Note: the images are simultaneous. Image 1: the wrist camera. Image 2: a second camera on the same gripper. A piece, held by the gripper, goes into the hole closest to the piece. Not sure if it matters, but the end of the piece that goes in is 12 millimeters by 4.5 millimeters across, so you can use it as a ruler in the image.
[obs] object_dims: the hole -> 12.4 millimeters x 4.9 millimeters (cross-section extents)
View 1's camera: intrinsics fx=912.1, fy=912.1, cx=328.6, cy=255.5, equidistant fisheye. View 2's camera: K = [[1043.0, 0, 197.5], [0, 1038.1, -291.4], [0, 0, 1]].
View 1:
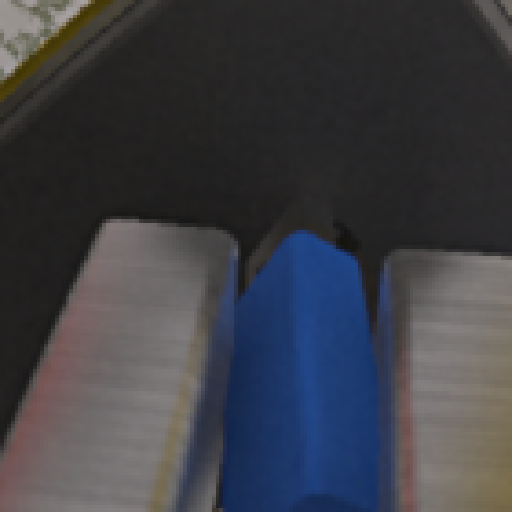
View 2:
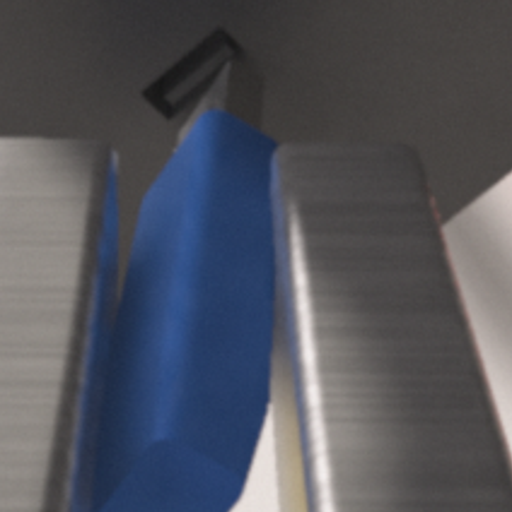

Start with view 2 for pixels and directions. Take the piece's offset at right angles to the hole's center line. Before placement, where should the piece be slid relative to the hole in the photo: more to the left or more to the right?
It should be slid more to the left.
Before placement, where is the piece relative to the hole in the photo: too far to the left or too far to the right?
It's too far to the right.
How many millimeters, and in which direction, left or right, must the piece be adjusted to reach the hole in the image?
3 mm, left
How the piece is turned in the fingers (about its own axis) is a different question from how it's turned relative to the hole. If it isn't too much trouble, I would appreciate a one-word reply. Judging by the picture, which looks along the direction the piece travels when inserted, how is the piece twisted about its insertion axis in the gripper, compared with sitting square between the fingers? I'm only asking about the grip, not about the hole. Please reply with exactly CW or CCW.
CW
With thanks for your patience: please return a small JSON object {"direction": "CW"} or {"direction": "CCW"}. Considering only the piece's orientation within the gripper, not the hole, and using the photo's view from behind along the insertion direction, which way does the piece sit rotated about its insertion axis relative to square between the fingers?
{"direction": "CW"}
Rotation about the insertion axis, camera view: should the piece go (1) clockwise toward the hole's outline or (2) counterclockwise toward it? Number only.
1
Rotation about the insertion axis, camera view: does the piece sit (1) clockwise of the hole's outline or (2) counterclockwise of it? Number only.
2
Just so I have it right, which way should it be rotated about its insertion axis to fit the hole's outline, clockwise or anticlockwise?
Clockwise
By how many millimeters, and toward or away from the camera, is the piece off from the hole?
4 mm away from the camera.
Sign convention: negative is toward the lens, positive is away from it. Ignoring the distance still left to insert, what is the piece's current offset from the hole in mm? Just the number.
4
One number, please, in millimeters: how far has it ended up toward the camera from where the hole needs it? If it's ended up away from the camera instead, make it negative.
-4 mm
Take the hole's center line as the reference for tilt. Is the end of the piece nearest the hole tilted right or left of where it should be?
right
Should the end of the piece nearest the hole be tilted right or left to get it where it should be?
left
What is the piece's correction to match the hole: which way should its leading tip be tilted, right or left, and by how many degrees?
Left, 8 degrees
